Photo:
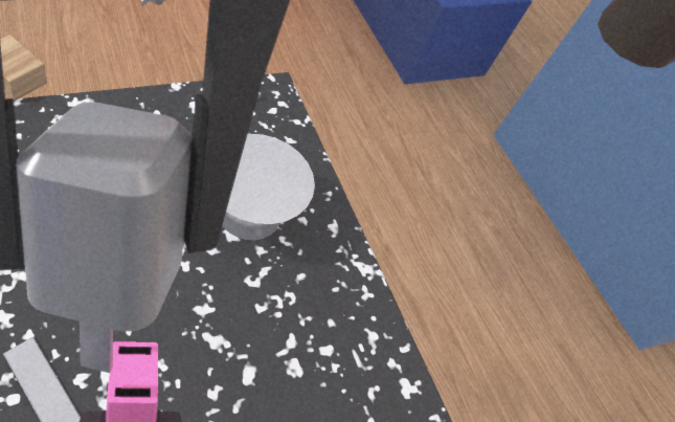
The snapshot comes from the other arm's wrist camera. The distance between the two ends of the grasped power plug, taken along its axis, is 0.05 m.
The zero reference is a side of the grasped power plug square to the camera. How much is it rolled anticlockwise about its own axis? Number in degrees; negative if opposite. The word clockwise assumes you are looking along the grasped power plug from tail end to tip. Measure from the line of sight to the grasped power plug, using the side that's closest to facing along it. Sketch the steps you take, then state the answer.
Across its tip, its midline runs from (94, 342) to (122, 349)
Square to the camera, that would run from (93, 346) to (123, 344)
So it's rolled about 22° clockwise
Answer: -22
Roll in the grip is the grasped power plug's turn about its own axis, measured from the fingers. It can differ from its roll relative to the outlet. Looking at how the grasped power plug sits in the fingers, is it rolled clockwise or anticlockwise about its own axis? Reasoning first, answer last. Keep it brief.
Across its tip, its midline runs from (94, 342) to (122, 349)
Square in the fingers, that would run from (93, 347) to (123, 343)
So it's rolled about 29° clockwise
Answer: Clockwise
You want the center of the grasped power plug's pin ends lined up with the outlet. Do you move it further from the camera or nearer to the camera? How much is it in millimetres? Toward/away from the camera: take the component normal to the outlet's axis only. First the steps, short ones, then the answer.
Tip at (108, 345), outlet at (133, 370)
Gap along the axis ≈ 7.2 mm
Pushed straight in, it lands at (107, 371)
Its miss has a component of 0.9 px nearer to the camera
Scale that way ≈ 3.32 px/mm
Offset = 0.9 / 3.32 = 0.3 mm
Answer: Further, 0.3 mm
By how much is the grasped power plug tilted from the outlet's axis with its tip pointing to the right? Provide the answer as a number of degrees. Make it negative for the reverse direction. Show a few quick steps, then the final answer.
Tip at (108, 345)
50 mm back along its center line: (109, 134)
If it were straight, that would be at (115, 123)
The difference has a component of 4.3 px to the left
At about 5.9 px/mm, that's 4.3 / 5.9 = 0.7 mm
Its tail end leans asin(0.7 / 50) = 1° that way, so its tip points to the right
Answer: 1
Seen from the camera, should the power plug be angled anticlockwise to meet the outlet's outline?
Yes
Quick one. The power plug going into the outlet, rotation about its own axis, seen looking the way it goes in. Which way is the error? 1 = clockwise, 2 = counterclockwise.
1
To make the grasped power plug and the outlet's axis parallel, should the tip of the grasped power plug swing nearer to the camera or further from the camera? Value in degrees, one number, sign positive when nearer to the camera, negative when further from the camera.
6
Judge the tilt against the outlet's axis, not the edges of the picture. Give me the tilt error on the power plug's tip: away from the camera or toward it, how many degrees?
Away from the camera, 6°
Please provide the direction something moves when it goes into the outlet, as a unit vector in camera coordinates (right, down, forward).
[-0.10, 0.90, 0.43]
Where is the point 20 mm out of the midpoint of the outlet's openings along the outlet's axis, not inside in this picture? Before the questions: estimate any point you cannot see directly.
(138, 295)
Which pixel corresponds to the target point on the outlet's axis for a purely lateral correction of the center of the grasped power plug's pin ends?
(135, 344)
